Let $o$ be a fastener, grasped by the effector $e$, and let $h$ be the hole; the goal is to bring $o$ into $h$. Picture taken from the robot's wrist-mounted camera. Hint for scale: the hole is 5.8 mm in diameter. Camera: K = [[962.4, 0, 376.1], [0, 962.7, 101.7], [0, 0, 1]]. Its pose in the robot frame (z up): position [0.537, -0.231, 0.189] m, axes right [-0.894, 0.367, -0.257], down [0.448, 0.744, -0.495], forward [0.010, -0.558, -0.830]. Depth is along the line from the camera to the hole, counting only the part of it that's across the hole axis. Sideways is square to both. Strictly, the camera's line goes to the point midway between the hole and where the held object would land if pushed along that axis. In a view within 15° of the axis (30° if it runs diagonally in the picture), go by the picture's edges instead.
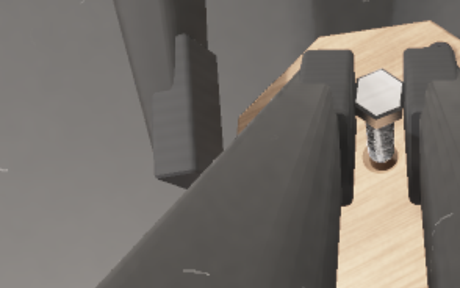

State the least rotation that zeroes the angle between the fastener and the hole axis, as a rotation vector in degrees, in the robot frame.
[12, 10, 0]
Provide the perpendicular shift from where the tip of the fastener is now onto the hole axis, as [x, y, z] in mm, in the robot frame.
[0.4, -4.2, 0.0]
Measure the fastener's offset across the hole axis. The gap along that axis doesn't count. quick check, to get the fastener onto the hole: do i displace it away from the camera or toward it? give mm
away from the camera, 4 mm
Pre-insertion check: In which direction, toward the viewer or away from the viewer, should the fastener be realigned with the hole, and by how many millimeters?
Away from the viewer, 4 mm
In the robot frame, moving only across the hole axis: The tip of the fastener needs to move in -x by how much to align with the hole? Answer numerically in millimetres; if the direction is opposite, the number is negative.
0
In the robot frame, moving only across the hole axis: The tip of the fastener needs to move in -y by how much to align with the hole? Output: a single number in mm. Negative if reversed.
4
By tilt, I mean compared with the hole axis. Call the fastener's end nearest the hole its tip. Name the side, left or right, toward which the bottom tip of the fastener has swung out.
left
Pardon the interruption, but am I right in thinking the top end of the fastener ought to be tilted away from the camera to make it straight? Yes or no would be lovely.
Yes
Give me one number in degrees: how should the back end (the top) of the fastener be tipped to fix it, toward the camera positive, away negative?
-13.0°
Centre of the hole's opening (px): [382, 154]
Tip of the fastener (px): [381, 150]
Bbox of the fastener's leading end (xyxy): [367, 137, 394, 162]
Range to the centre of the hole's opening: 18.4 cm
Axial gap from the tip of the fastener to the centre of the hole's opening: 9 mm
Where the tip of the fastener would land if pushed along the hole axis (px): [392, 170]
